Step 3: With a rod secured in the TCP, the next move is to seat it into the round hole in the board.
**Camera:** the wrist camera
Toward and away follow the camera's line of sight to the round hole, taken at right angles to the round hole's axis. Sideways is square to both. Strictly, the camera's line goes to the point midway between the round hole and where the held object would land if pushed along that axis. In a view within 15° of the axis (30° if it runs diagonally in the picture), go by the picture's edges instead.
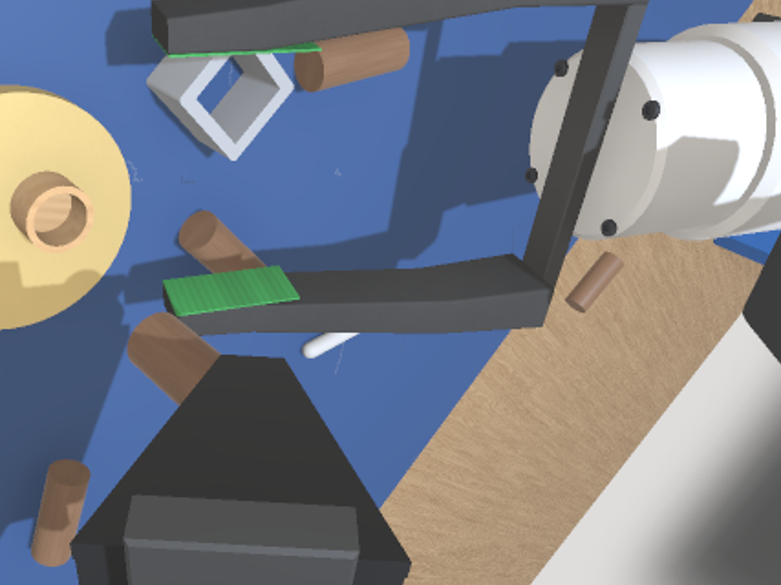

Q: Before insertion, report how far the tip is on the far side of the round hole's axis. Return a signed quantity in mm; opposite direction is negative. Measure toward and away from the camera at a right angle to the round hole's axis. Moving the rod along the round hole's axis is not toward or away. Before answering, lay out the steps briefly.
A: Tip at (153, 339), round hole at (61, 220)
Gap along the axis ≈ 44.5 mm
Pushed straight in, it lands at (66, 255)
Its miss has a component of 28.4 px to the far side
Scale that way ≈ 3.26 px/mm
Offset = 28.4 / 3.26 = 8.7 mm
So: 8.7
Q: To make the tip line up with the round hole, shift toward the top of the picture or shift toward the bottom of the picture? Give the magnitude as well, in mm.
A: Up, 5.6 mm
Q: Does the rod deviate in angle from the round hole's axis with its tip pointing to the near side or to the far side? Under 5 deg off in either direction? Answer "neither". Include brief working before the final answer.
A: If it were straight, the rod would be seen about 46° from end-on
It's seen about 48° from end-on
Its back end leans 48 - 46 = 2° to the far side, so its tip points to the near side
So: neither
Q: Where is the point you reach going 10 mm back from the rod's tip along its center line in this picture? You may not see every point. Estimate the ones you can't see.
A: (179, 362)
